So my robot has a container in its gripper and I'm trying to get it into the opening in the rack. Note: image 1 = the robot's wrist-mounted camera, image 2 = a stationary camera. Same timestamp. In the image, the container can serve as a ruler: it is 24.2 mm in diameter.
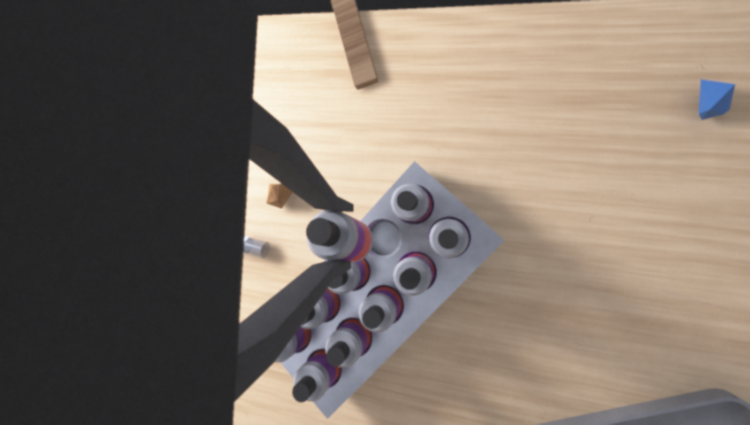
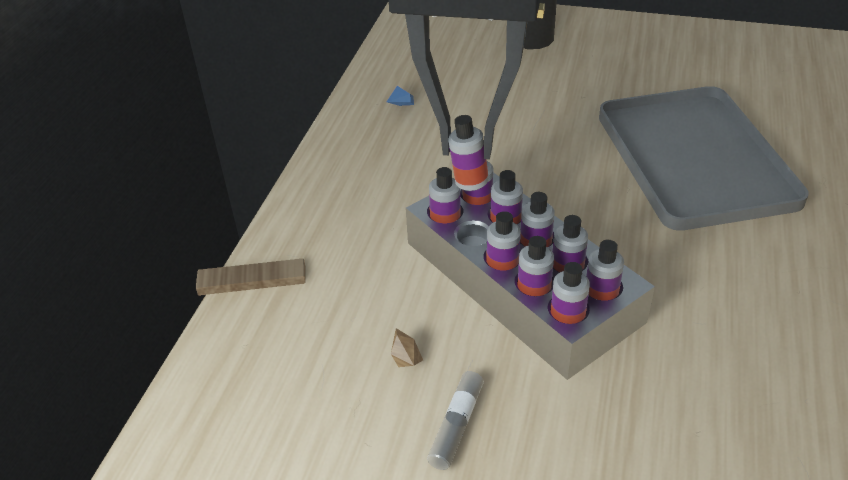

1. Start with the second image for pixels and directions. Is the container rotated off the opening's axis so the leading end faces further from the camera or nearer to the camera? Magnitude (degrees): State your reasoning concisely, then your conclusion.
If it were straight, the container would be seen about 51° from end-on
It's seen about 52° from end-on
Its rear end leans 52 - 51 = 1° further from the camera, so its leading end points nearer to the camera
Answer: Nearer, 1°

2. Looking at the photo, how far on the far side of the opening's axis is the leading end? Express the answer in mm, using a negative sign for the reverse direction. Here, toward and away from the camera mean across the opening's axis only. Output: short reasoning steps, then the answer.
The second image: leading end at x=472, y=181, opening at x=473, y=233
The first image: leading end at x=353, y=241, opening at x=382, y=238
Let g be the gap along the axis, d the offset away from the second image's camera, and s the offset to the right in the second image
s ≈ -0.8 mm
In the second image it looks 36.9 mm out along the axis: 0.74 g + 0.67 d = 36.9
In the first image it looks 16.8 mm out along the axis: 0.21 g - 0.98 d + 0.05 s = 16.8
Solving: g = 54.8 mm, d = -5.4 mm
Answer: -5.4
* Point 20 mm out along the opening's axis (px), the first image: x=376, y=239
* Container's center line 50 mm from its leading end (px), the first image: x=321, y=232
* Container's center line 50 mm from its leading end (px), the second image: x=463, y=124
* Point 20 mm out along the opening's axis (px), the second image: x=473, y=213
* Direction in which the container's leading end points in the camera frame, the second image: [0.15, 0.74, 0.66]
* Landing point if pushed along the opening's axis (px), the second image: x=472, y=237
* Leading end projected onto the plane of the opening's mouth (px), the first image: x=375, y=238

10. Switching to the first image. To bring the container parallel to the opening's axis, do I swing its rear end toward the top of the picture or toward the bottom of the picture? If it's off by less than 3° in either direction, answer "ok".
Down
